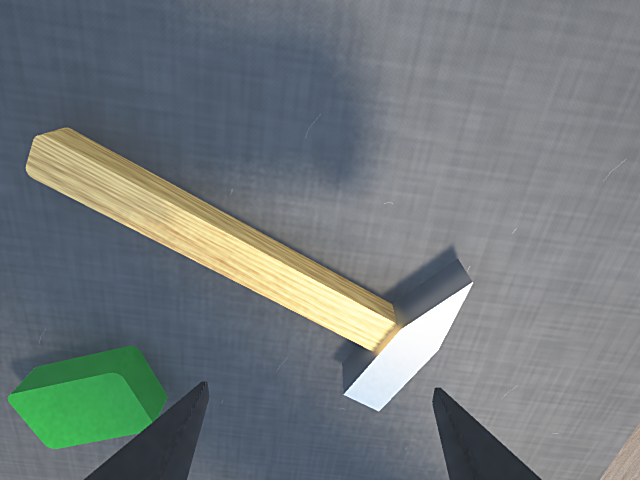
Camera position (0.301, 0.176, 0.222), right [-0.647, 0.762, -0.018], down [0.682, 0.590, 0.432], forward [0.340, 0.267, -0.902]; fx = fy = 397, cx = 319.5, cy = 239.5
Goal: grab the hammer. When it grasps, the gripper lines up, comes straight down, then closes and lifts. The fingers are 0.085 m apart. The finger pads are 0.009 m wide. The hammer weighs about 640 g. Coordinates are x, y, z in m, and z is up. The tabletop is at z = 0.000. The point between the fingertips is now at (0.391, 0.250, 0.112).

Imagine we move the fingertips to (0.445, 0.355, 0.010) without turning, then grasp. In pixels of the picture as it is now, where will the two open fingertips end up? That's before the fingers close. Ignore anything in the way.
(326, 394) and (443, 397)

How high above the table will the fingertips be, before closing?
0.010 m

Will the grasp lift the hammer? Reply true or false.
false

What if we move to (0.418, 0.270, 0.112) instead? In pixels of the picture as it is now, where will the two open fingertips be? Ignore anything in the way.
(213, 449) and (418, 454)

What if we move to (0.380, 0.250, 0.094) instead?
(234, 341) and (442, 346)

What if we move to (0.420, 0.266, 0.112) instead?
(202, 446) and (408, 452)

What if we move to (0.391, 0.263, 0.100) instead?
(243, 382) and (448, 387)
